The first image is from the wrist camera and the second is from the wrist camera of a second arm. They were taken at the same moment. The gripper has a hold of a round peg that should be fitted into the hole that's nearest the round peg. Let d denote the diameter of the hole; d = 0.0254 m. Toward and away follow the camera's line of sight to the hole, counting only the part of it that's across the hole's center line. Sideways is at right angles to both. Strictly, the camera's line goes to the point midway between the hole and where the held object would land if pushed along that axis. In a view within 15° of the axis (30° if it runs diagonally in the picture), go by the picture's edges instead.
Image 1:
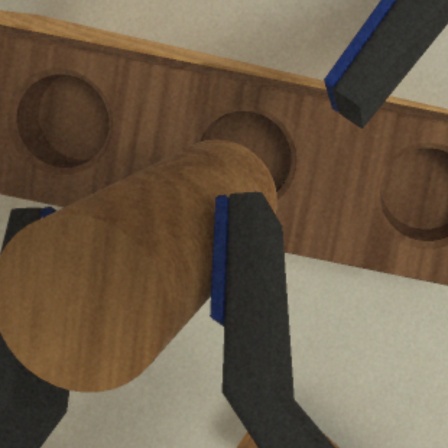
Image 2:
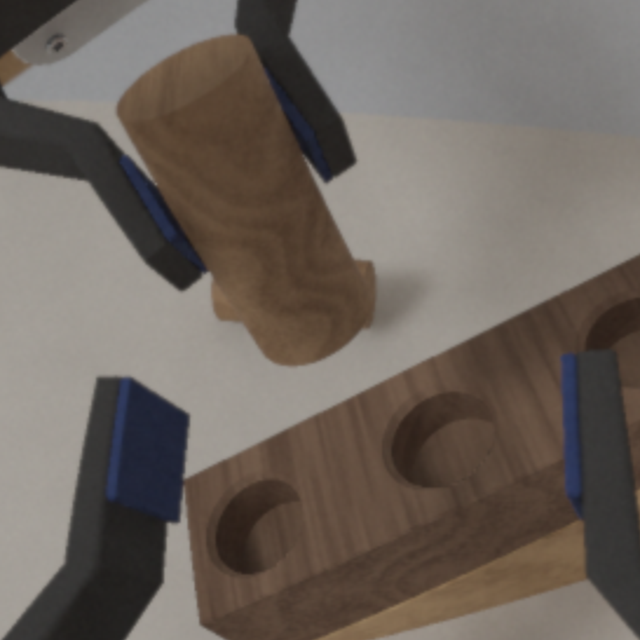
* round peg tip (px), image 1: (219, 197)
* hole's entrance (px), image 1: (242, 159)
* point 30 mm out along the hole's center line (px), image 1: (215, 182)
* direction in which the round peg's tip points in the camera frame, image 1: [0.14, -0.14, 0.98]
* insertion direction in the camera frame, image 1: [0.04, -0.12, 0.99]
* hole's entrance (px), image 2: (438, 434)
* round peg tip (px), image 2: (313, 317)
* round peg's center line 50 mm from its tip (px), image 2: (189, 89)
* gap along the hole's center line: 49.1 mm
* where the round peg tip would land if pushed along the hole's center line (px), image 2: (419, 451)
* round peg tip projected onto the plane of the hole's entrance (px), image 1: (264, 156)

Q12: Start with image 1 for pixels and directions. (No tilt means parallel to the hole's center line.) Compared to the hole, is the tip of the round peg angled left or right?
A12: Right.

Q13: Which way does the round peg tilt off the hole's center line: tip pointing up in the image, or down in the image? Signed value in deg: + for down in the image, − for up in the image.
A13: -2

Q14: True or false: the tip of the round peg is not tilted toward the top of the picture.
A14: False

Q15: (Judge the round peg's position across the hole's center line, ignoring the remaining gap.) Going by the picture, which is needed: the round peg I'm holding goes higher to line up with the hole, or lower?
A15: lower

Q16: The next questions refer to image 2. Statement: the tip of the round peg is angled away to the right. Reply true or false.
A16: false

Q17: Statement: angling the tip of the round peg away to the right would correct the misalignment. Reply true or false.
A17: true
